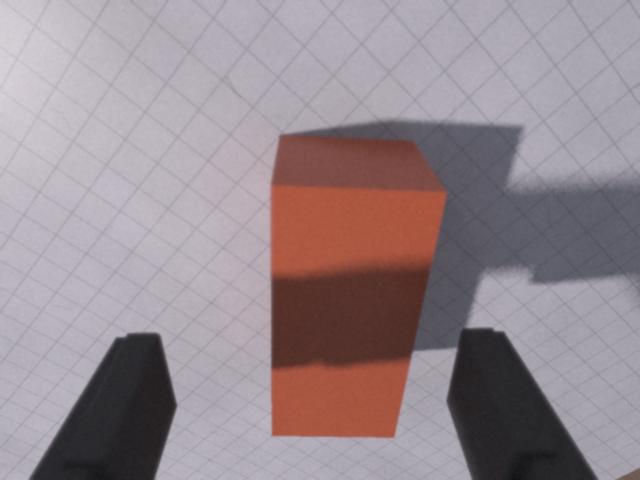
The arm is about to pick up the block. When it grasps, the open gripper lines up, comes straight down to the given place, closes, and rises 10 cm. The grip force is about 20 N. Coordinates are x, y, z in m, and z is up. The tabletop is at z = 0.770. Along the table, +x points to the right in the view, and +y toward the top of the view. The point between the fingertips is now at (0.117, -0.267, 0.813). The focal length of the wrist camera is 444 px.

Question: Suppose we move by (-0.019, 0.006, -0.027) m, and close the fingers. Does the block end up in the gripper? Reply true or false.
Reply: false

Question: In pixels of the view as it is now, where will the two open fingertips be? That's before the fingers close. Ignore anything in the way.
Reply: (122, 280) and (359, 277)
